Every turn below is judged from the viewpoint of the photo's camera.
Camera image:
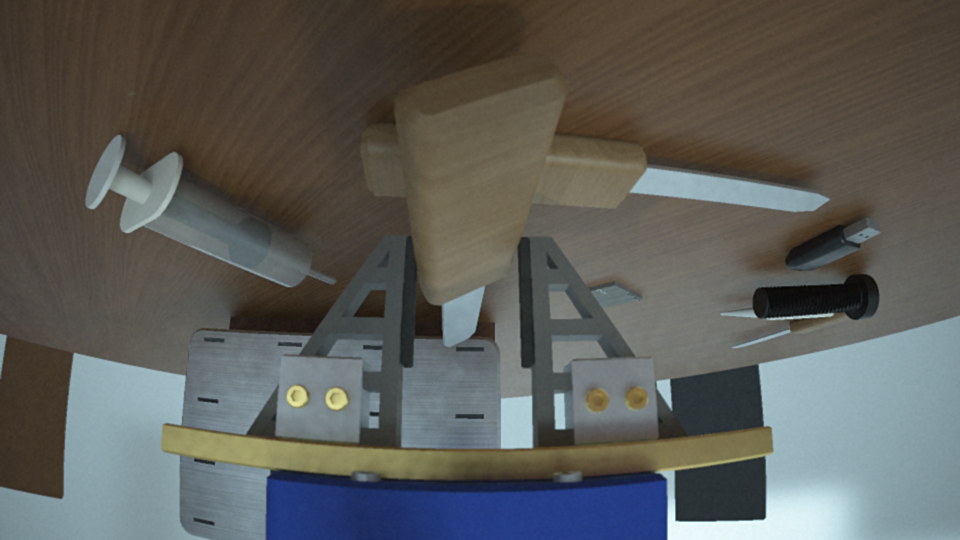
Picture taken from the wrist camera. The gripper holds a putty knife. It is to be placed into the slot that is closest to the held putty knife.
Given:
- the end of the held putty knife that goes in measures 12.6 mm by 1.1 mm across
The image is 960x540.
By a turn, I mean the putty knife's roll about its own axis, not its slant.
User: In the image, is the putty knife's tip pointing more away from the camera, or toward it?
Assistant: Away
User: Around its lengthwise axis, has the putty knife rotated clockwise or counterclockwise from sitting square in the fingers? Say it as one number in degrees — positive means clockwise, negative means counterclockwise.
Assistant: -26
